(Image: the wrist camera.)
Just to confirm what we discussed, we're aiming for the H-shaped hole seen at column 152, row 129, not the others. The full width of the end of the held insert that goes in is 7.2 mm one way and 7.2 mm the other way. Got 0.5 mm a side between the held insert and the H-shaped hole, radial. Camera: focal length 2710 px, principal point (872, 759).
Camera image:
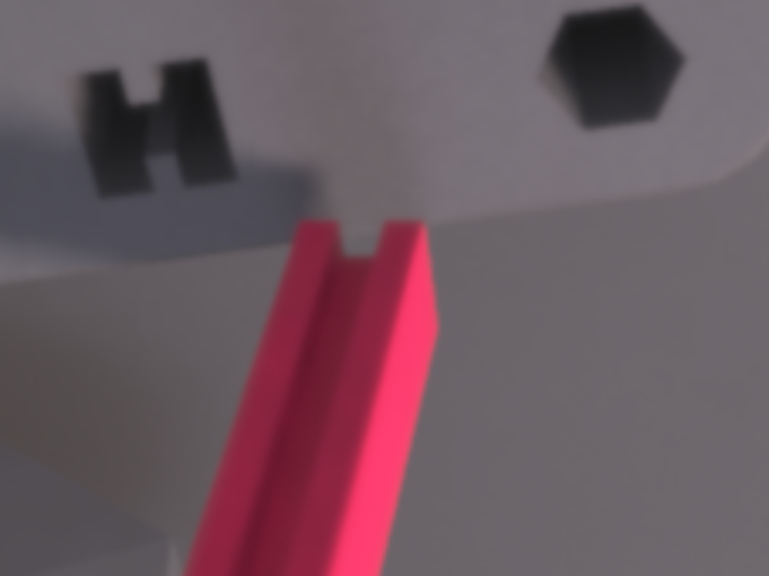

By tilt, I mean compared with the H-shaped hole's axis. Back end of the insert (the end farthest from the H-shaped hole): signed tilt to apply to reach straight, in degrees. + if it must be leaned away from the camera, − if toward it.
2°
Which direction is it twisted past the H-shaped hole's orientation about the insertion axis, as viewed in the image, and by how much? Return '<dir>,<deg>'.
clockwise,4
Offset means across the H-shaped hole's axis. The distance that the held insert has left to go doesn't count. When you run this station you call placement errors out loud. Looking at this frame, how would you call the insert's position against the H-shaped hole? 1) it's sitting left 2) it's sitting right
2
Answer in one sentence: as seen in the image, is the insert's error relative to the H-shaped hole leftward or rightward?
Its error is rightward.
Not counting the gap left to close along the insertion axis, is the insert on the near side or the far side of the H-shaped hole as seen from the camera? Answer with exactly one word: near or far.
far
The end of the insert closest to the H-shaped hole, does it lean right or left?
It leans right.
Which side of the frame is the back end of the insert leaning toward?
Left
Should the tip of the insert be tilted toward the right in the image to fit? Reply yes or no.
no
